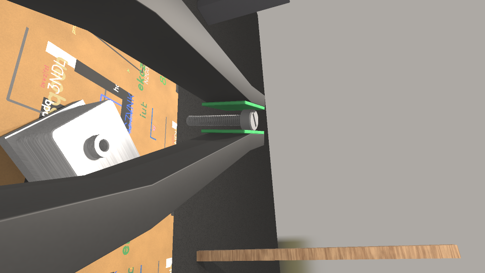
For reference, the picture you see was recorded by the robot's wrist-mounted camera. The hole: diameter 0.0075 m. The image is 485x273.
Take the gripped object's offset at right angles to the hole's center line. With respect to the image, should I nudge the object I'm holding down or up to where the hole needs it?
down

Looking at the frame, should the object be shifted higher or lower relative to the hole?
Lower

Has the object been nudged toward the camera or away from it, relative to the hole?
Toward it

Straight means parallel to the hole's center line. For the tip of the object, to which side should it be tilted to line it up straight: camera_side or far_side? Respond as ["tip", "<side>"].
["tip", "camera_side"]

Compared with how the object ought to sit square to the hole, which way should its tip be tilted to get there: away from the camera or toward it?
Toward it

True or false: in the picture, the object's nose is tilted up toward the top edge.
True
